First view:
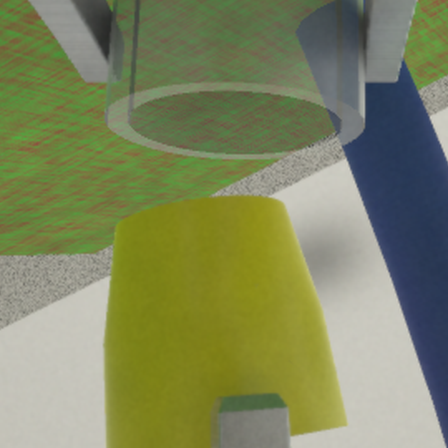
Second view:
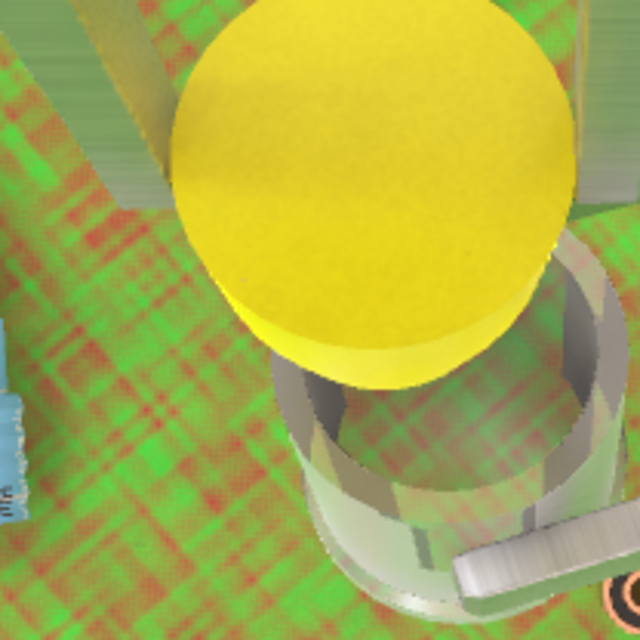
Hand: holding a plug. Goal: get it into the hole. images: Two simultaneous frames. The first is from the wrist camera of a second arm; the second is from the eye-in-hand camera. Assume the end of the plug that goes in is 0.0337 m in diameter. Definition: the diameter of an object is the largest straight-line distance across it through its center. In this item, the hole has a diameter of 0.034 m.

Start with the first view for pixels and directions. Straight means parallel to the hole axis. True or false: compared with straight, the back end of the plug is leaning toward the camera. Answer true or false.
true
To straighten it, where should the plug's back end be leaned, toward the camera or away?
It should be leaned away from the camera.
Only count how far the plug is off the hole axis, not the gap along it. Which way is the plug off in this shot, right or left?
It's off to the left.
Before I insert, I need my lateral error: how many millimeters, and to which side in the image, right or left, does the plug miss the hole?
5.0 mm, left
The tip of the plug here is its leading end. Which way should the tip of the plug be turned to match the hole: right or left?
Right
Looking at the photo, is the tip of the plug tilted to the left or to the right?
To the left.
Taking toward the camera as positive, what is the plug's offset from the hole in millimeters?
-5.6 mm
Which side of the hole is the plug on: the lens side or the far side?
the far side
